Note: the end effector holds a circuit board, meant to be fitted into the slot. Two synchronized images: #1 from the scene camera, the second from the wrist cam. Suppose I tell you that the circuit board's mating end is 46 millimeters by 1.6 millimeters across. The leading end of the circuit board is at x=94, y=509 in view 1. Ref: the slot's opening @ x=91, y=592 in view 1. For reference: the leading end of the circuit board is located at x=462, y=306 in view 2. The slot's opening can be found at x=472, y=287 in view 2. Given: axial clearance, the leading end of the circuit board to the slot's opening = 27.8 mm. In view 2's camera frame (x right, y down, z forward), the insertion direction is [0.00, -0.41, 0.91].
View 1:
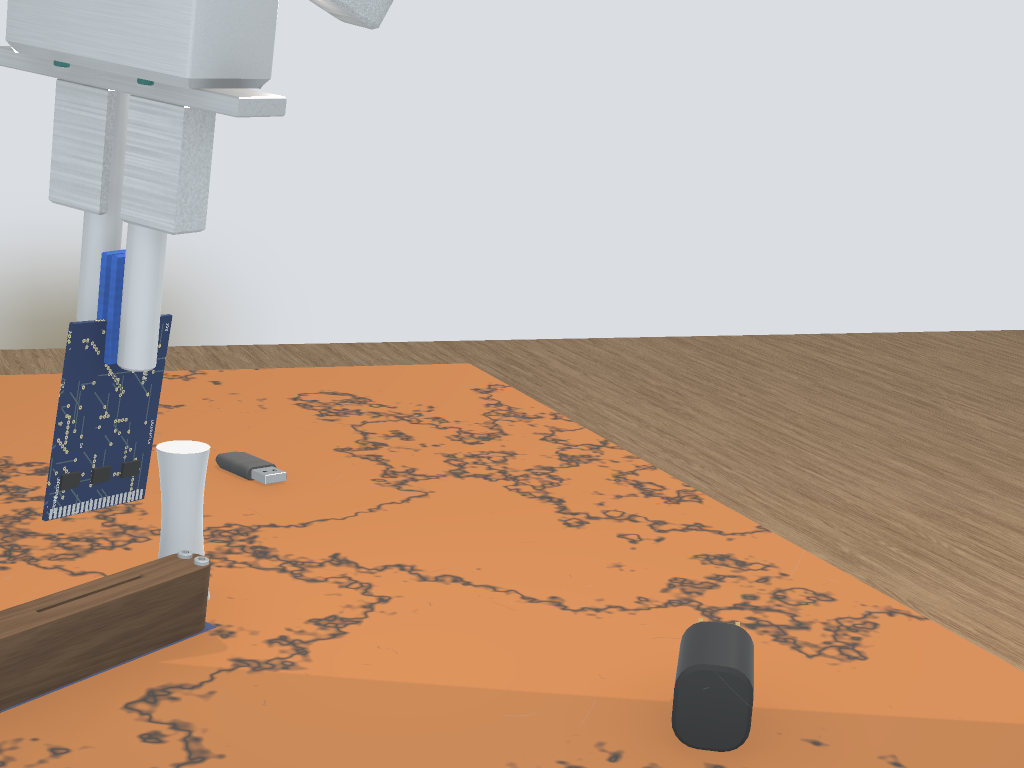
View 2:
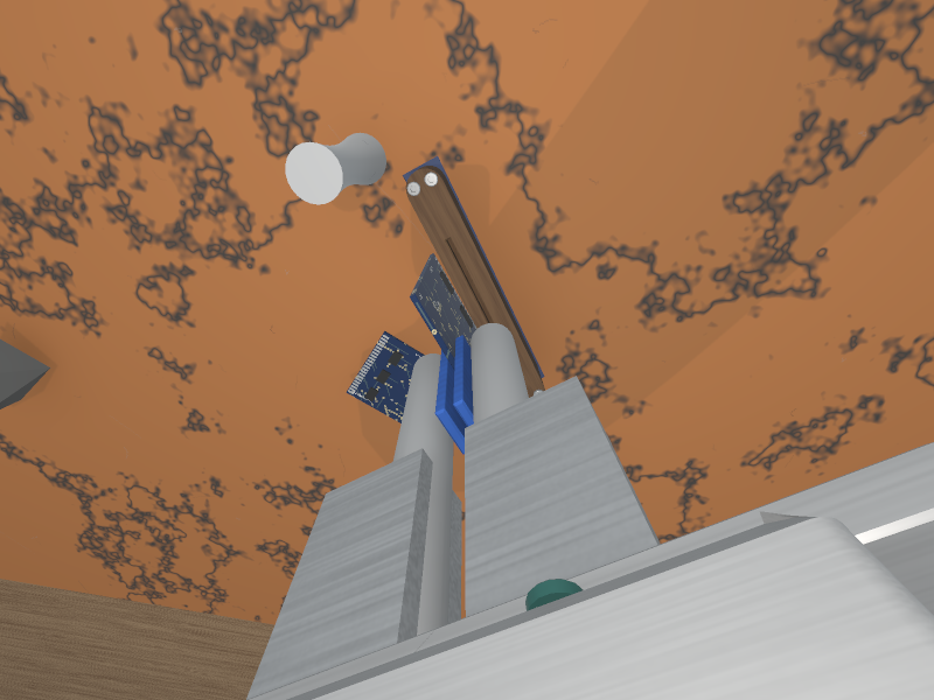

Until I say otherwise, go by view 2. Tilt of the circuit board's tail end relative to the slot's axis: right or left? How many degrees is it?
left, 0.4°
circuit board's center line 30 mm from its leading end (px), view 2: x=461, y=330
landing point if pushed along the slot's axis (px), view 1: x=88, y=586
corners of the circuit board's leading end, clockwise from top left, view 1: x=42, y=519, x=139, y=497, x=143, y=499, x=46, y=521
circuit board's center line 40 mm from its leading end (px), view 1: x=111, y=393

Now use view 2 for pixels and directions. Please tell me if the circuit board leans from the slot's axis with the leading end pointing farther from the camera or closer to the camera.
farther

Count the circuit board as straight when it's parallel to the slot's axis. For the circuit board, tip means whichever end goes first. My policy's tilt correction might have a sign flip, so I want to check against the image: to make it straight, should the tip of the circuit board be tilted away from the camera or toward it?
The tip should be tilted toward the camera.
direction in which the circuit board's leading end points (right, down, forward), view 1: [-0.19, 0.96, 0.21]
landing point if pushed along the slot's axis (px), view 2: x=462, y=285

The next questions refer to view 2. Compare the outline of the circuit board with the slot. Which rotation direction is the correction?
Clockwise

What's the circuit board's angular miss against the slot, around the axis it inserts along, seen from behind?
2.6 degrees counterclockwise
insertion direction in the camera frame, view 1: [-0.14, 0.96, 0.26]
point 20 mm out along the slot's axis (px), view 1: x=95, y=536

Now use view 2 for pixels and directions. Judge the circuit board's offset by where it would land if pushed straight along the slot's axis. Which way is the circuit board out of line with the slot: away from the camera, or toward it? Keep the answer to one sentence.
It is out of line toward the camera.

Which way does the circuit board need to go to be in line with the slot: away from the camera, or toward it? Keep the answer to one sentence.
It needs to go away from the camera.

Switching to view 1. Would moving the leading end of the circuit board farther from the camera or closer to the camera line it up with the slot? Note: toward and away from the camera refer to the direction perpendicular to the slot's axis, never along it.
closer

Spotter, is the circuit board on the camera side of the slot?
No

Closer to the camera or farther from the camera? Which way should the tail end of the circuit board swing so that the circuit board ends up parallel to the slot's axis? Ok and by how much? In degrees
closer, 1.7°

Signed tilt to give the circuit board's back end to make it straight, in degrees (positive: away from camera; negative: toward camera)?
-1.7°
